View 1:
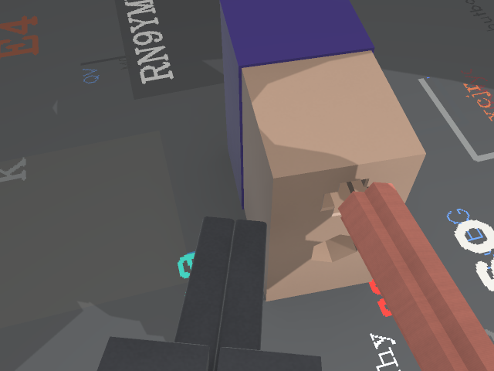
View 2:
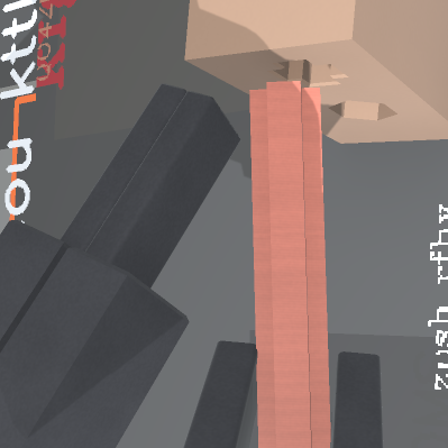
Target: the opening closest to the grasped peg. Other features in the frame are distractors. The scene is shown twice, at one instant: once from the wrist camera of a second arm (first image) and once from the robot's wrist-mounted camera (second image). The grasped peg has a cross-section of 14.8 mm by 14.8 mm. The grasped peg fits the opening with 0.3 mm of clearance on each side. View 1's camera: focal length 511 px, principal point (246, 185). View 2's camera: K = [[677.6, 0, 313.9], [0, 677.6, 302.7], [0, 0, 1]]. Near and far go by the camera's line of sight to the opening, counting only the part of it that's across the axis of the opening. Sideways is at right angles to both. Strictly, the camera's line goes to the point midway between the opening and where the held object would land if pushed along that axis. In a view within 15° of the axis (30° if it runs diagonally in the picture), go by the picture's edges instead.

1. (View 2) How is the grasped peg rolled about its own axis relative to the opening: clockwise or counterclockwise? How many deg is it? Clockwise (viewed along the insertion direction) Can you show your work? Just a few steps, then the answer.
Across its tip, its midline runs from (251, 95) to (320, 93)
Matched to the opening, that would run from (257, 101) to (315, 87)
So it's rolled about 28° clockwise
Answer: Clockwise, 28°
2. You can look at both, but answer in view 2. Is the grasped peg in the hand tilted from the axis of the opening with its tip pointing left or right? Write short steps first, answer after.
Tip at (285, 94)
50 mm back along its center line: (292, 326)
If it were straight, that would be at (265, 325)
The difference has a component of 26.6 px right
At about 4.69 px/mm, that's 26.6 / 4.69 = 5.7 mm
Its rear end leans asin(5.7 / 50) = 7° that way, so its tip points left
Answer: Left
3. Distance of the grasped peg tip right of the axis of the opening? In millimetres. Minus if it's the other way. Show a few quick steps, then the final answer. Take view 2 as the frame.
Tip at (285, 94), opening at (307, 74)
Gap along the axis ≈ 7.5 mm
Pushed straight in, it lands at (288, 59)
Its miss has a component of 20.0 px left
Scale that way ≈ 4.53 px/mm
Offset = 20.0 / 4.53 = 4.4 mm
Answer: -4.4
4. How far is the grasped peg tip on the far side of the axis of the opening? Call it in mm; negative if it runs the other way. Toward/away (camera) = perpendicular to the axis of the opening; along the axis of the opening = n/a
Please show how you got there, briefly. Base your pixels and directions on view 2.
View 2: tip at (285, 94), opening at (307, 74)
View 1: tip at (365, 200), opening at (349, 198)
Let g be the gap along the axis, d the offset away from view 2's camera, and s the offset to the right in view 2
s ≈ -4.4 mm
In view 2 it looks 4.6 mm out along the axis: 0.95 g + 0.31 d = 4.6
In view 1 it looks 3.7 mm across the axis (right is positive): -0.8 d + 0.6 s = 3.7
Solving: g = 7.4 mm, d = -7.9 mm
Answer: -7.9
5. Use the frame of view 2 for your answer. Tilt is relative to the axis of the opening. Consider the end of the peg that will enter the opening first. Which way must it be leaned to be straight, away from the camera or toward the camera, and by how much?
Toward the camera, 4°
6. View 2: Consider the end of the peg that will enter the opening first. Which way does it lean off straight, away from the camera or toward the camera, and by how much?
Away from the camera, 4°
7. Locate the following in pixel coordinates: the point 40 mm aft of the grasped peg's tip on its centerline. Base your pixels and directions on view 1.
(447, 342)
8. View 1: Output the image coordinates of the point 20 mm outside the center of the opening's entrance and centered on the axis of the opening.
(373, 258)
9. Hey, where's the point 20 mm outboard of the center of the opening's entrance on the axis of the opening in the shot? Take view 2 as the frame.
(300, 161)
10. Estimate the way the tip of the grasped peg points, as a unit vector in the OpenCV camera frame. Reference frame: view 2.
[-0.03, -1.00, 0.05]
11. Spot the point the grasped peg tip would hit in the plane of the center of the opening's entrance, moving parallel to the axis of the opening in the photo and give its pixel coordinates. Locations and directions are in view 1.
(356, 178)
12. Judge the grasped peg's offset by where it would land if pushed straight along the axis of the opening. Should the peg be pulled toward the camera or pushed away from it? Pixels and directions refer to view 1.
pushed
